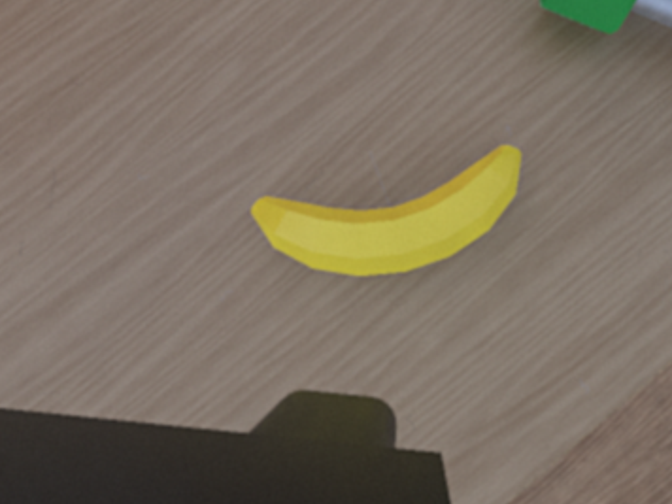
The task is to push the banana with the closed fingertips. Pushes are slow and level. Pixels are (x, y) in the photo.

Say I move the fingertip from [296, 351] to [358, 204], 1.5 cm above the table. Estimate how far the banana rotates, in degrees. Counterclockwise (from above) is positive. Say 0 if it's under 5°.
-26

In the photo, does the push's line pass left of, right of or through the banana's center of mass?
Left of it

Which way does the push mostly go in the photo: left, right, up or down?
up
